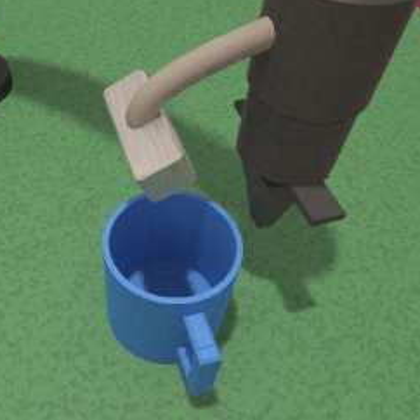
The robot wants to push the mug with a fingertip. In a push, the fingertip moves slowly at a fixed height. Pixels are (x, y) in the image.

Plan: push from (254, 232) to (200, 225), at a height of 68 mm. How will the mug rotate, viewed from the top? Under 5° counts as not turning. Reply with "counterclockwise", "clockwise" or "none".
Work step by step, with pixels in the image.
In the image, it goes mostly left.
The center of mass is at (170, 291). Projected to the push's height, it's at (174, 261).
The push's line passes above the center of mass.
Pushing left, above the center of mass, turns it counterclockwise.
Answer: counterclockwise
